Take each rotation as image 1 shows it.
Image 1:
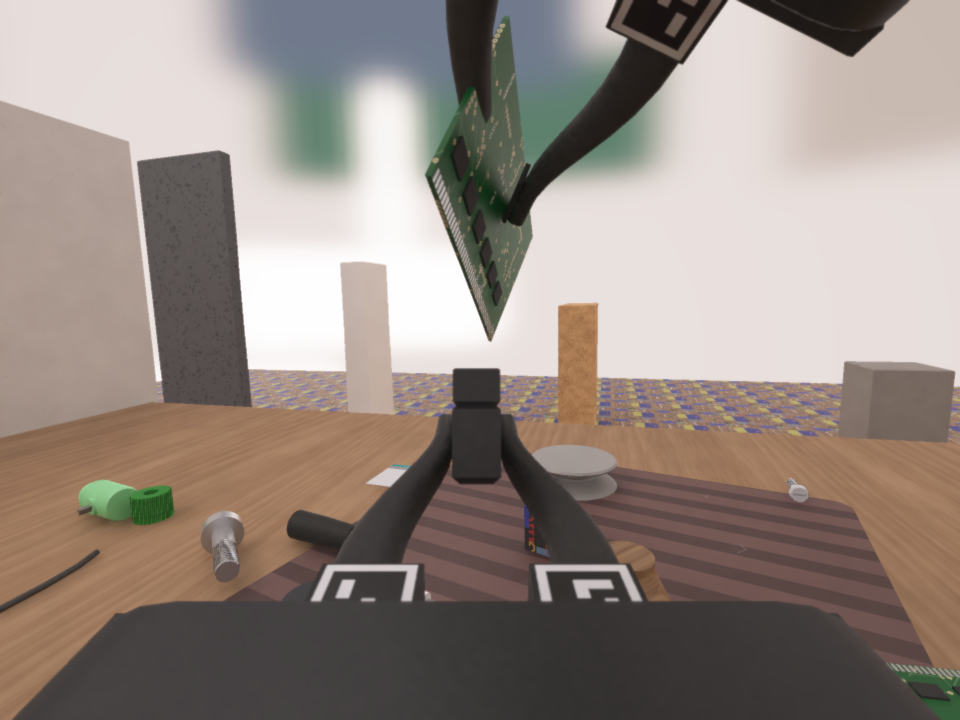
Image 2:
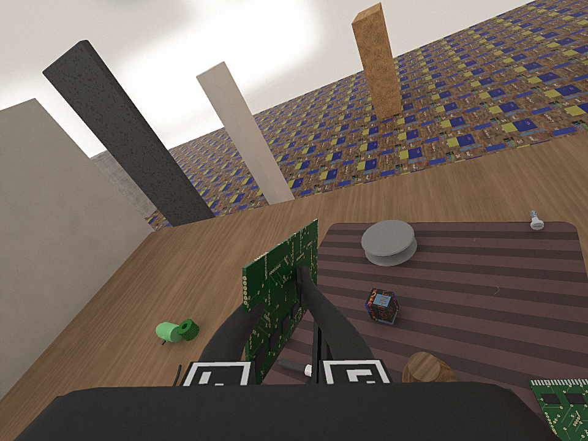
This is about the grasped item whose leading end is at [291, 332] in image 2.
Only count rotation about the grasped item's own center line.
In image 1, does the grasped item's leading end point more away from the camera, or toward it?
toward

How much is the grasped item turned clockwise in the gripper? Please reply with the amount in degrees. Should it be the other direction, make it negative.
-21
